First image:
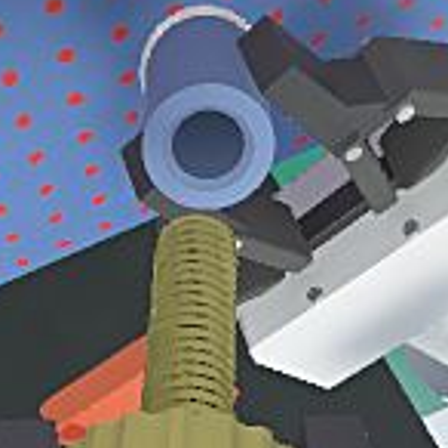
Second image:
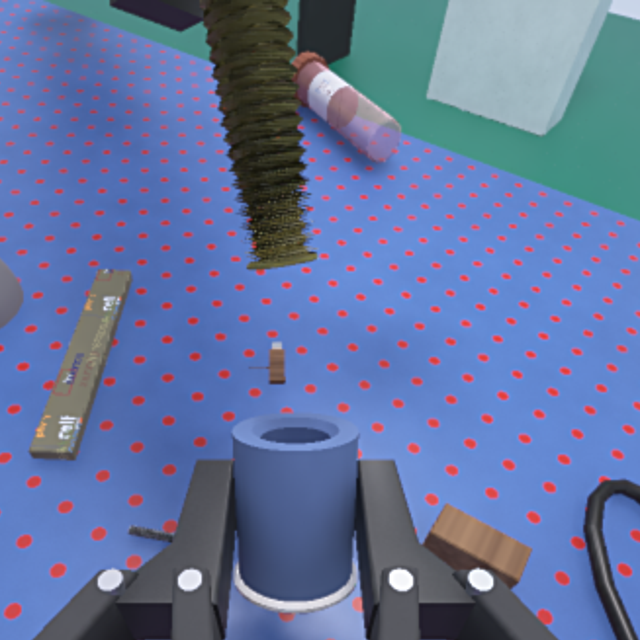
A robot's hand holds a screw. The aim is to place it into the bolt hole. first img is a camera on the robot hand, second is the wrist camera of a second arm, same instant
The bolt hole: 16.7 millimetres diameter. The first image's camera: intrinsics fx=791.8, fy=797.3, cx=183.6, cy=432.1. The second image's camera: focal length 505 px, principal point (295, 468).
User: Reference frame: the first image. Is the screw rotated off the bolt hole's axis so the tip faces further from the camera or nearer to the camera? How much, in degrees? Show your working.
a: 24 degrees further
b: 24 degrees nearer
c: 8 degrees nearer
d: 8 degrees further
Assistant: If it were straight, the screw would be seen about 34° from end-on
It's seen about 42° from end-on
Its tail end leans 42 - 34 = 8° further from the camera, so its tip points nearer to the camera
So: c
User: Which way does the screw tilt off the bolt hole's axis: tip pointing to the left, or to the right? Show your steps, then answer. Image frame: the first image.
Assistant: Tip at (197, 244)
30 mm back along its center line: (189, 365)
If it were straight, that would be at (201, 347)
The difference has a component of 13.1 px to the left
At about 5.87 px/mm, that's 13.1 / 5.87 = 2.2 mm
Its tail end leans asin(2.2 / 30) = 4° that way, so its tip points to the right
So: right
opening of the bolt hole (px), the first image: (208, 150)
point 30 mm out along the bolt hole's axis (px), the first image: (213, 225)
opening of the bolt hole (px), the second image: (295, 429)
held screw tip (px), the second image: (282, 264)
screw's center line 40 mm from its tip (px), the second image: (247, 27)
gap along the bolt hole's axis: 36.1 mm
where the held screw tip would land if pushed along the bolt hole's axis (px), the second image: (284, 427)
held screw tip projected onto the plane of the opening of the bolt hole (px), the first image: (193, 152)
